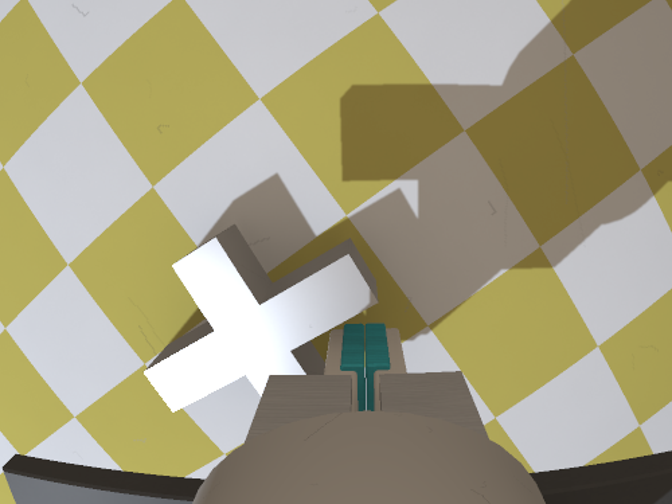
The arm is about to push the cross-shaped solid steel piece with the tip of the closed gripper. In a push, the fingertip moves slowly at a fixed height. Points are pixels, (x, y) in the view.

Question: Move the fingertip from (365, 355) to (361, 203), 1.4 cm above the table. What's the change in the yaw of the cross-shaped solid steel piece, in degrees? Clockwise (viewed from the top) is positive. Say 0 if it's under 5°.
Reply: -32
